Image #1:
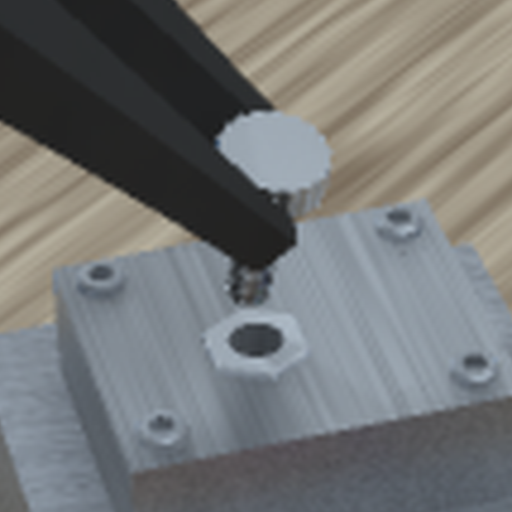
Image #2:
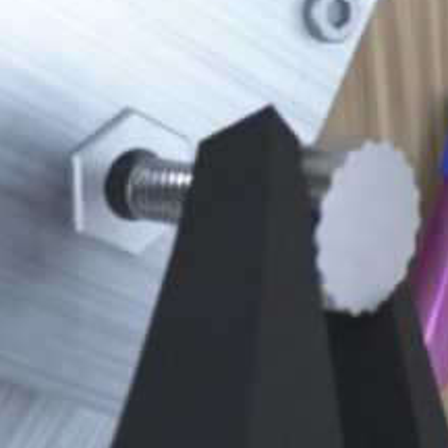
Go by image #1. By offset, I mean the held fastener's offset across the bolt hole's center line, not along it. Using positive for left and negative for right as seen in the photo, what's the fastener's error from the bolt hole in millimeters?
+0.9 mm
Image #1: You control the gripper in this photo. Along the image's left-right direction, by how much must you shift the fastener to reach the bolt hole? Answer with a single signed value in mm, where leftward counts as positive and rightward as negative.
-0.9 mm
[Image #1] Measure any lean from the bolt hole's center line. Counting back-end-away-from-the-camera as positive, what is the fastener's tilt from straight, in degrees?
-9.0 degrees
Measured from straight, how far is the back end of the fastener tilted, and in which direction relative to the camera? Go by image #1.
9.0°, toward the camera
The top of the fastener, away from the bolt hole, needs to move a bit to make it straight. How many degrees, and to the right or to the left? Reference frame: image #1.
9.5° to the left
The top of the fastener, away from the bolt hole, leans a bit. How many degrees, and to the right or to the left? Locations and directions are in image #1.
9.5° to the right
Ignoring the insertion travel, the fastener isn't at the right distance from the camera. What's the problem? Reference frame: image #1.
It's too far from the camera.
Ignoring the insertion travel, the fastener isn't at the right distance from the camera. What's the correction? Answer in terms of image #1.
Bring it closer to the camera.
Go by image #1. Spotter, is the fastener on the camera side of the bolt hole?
No
